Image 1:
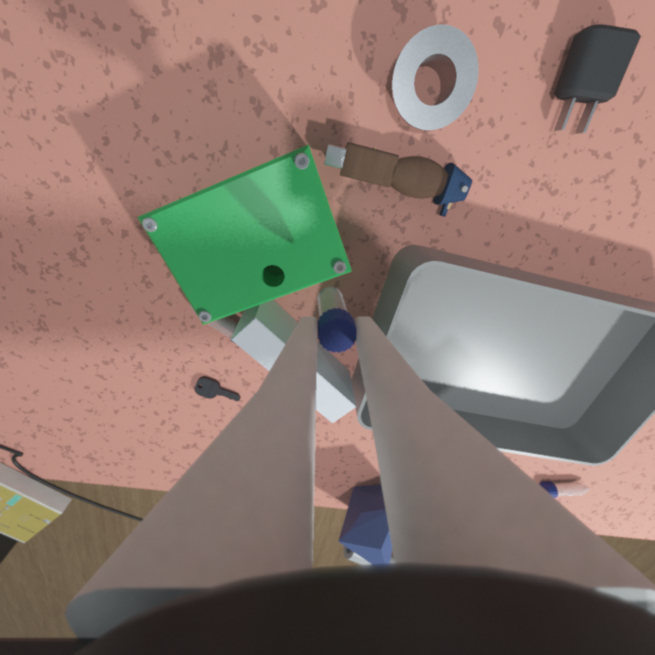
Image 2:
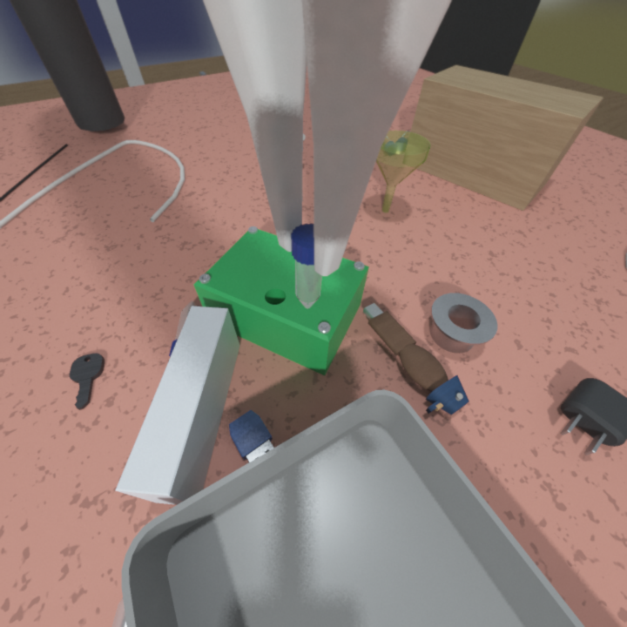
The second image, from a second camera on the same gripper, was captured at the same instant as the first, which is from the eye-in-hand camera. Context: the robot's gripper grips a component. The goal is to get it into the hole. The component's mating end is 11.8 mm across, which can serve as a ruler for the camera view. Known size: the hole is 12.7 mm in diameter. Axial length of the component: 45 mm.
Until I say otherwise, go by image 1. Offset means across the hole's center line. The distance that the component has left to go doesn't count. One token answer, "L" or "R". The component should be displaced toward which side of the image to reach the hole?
L

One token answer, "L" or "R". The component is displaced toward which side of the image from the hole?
R

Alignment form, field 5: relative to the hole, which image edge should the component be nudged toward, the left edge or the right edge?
Left edge

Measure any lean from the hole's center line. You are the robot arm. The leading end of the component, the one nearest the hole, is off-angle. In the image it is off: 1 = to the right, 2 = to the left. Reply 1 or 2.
2

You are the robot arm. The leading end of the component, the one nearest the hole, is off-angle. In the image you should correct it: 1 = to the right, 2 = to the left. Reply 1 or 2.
1

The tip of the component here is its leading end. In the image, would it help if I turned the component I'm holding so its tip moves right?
Yes
